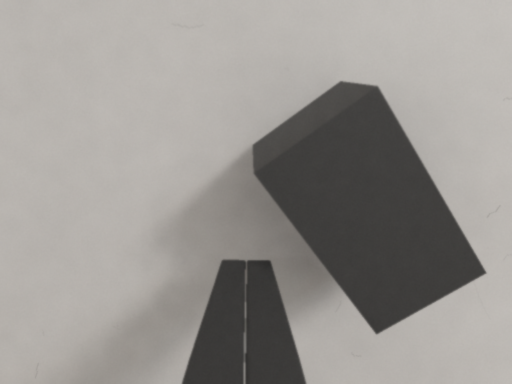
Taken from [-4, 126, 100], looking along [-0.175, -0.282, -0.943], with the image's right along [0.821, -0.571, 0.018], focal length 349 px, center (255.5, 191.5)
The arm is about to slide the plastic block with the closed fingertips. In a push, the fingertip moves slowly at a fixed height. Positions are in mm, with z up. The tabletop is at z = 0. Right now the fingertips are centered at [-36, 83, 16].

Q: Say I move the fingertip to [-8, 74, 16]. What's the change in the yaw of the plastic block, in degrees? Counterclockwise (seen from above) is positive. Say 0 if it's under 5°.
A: 25

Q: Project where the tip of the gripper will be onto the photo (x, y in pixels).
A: [349, 245]

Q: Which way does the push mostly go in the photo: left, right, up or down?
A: right

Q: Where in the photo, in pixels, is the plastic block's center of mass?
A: [357, 202]
